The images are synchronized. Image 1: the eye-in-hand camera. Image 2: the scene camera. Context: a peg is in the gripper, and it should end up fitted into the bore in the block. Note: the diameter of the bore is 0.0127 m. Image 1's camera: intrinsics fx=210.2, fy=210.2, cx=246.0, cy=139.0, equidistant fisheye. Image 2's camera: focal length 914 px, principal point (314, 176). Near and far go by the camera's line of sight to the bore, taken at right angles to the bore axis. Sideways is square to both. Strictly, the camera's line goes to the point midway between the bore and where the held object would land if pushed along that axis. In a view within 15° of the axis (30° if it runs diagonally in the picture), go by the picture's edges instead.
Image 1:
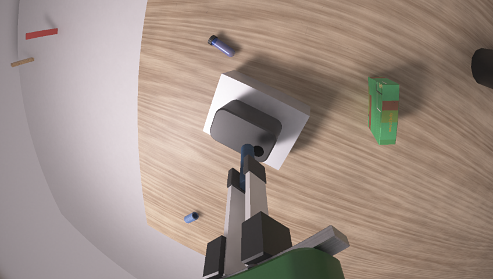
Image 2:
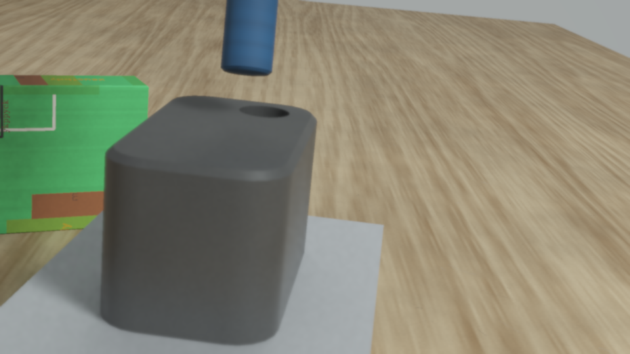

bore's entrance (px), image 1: (257, 151)
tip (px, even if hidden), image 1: (247, 148)
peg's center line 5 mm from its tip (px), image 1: (247, 151)
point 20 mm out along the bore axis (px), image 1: (252, 161)
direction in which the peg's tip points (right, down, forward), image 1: [0.00, -0.49, 0.87]
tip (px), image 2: (246, 72)
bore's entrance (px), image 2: (264, 111)
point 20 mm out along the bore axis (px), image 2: (270, 32)
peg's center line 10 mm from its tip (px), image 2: (249, 31)
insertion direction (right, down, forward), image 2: [-0.09, 0.95, 0.28]
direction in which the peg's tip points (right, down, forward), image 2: [-0.08, 1.00, -0.03]
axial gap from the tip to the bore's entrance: 11 mm
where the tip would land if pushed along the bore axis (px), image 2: (242, 117)
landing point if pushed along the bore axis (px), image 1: (250, 144)
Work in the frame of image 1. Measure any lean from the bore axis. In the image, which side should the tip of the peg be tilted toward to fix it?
Right
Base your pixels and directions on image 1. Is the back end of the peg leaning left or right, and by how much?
Right, 18°
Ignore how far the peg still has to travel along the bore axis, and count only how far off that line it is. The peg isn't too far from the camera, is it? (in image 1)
No, it isn't.
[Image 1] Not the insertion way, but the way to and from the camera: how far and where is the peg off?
3 mm too close to the camera
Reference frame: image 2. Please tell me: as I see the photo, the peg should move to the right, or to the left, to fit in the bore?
To the right
